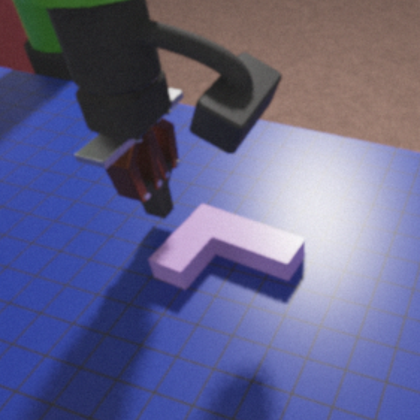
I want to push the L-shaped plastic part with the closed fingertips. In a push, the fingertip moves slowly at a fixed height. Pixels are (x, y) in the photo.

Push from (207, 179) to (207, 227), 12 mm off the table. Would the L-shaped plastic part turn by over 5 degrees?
Yes
